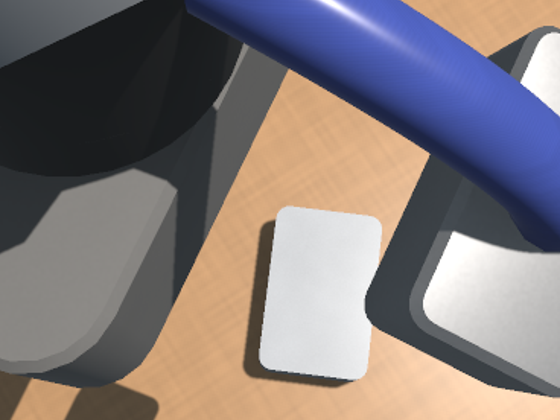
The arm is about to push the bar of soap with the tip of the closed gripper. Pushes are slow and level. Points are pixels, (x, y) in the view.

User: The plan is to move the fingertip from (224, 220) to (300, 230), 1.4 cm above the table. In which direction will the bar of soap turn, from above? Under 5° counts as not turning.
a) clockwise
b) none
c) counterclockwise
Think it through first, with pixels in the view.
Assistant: In the view, it goes mostly right.
The center of mass is at (319, 295).
The push's line passes above the center of mass.
Pushing right, above the center of mass, turns it clockwise.
Answer: a
